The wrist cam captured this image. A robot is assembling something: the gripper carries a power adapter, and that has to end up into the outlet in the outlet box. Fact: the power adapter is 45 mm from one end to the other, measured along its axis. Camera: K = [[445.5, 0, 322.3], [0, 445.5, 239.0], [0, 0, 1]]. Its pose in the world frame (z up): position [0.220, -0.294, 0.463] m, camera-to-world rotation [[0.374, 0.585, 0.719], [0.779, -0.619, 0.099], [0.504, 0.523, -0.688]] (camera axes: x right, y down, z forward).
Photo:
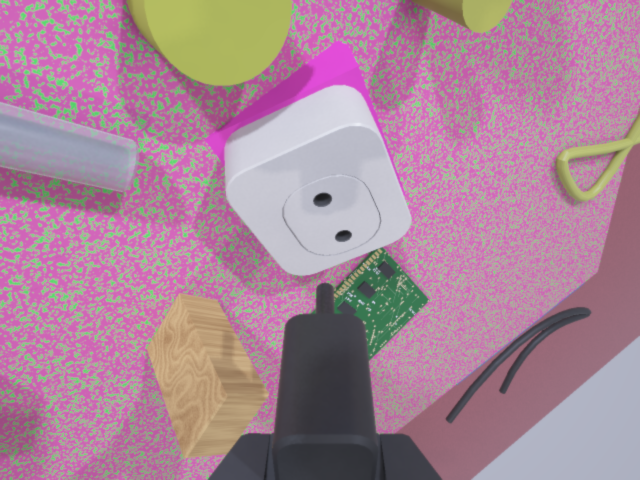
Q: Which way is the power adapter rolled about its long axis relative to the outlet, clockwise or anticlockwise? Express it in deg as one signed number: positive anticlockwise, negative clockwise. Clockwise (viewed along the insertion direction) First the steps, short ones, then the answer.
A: Across its tip, its midline runs from (316,316) to (333,316)
Matched to the outlet, that would run from (317,318) to (332,314)
So it's rolled about 23° clockwise
=> -23

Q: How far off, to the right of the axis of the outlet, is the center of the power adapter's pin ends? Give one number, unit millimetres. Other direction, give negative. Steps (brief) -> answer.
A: Tip at (325,316), outlet at (333,218)
Gap along the axis ≈ 39.4 mm
Pushed straight in, it lands at (303,212)
Its miss has a component of 27.5 px to the left
Scale that way ≈ 3.12 px/mm
Offset = 27.5 / 3.12 = 8.8 mm
=> -8.8

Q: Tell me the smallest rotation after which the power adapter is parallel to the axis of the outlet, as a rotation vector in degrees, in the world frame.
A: [-4, 14, 6]

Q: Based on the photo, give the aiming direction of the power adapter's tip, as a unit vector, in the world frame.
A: [0.27, 0.43, -0.86]

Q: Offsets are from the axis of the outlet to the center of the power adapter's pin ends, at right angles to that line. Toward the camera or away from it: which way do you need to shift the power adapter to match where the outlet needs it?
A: Away

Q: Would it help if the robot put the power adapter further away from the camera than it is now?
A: Yes

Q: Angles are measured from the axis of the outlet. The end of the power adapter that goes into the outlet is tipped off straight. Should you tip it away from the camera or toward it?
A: toward
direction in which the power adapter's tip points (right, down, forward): [0.00, -0.56, 0.83]
